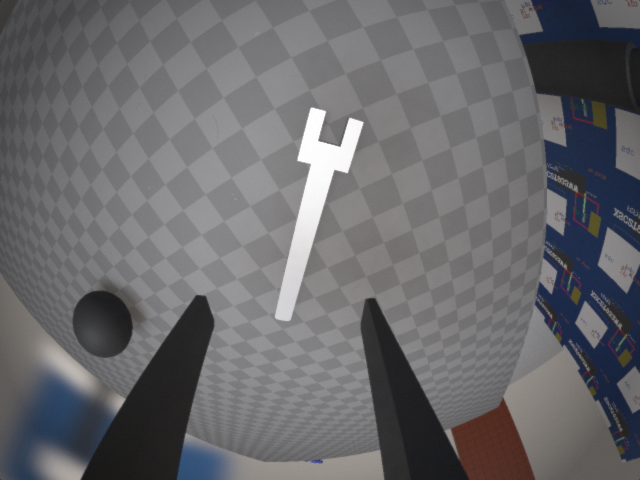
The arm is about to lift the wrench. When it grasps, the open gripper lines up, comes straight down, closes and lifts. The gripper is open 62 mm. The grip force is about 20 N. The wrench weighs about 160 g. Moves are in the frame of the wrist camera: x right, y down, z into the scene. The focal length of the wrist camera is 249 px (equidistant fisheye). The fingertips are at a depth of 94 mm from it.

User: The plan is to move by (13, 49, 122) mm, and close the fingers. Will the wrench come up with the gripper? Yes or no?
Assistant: No

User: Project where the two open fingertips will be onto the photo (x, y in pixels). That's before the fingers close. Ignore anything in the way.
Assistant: (284, 325) and (352, 324)

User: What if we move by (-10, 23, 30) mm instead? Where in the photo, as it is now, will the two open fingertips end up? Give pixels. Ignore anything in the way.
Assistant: (219, 332) and (332, 336)

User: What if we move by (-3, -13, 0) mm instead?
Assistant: (202, 277) and (356, 280)

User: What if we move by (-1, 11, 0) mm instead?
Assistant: (211, 334) and (360, 337)

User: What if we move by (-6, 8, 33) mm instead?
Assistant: (227, 306) and (341, 308)

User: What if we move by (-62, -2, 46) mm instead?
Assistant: (157, 279) and (244, 284)

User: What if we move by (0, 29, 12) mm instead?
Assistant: (226, 357) and (355, 360)

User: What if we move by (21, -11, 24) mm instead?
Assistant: (270, 275) and (396, 274)

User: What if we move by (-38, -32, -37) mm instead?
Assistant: (75, 229) and (233, 225)
